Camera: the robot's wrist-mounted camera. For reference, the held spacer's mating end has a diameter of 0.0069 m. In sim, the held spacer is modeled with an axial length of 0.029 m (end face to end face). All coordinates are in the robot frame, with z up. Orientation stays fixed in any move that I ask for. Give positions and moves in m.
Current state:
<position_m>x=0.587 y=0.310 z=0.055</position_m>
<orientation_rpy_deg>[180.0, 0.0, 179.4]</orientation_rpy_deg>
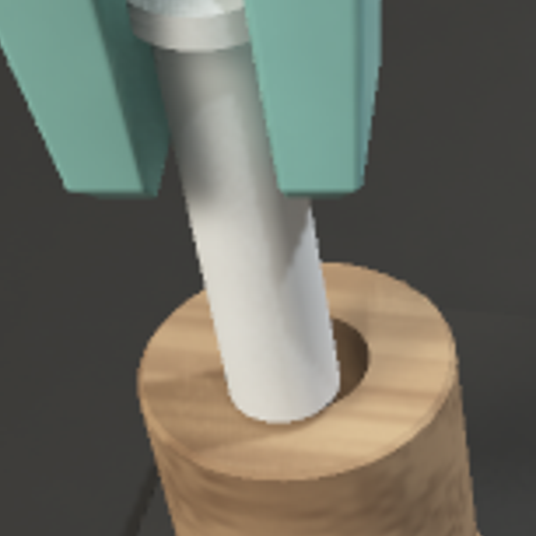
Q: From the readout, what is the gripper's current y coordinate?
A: 0.310
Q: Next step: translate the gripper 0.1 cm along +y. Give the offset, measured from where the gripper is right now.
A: x=0.000 y=0.001 z=0.000
